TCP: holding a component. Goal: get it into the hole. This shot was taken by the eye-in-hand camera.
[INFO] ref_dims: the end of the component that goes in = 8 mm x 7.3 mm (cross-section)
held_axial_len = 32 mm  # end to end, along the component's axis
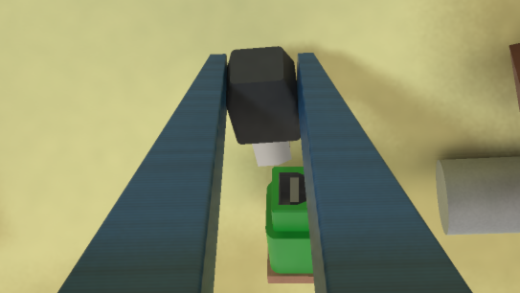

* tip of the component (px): [274, 149]
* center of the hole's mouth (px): [294, 188]
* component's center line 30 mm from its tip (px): [258, 71]
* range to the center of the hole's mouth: 15.5 cm
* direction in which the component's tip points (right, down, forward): [0.09, 0.63, 0.77]
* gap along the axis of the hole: 22.0 mm
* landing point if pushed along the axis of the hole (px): [278, 190]
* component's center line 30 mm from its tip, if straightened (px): [268, 71]
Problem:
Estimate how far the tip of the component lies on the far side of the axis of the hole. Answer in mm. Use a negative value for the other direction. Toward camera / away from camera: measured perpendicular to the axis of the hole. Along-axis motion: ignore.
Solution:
-0.4
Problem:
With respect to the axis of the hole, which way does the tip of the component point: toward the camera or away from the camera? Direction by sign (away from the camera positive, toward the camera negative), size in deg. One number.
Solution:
0
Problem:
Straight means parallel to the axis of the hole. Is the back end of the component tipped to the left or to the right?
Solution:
left
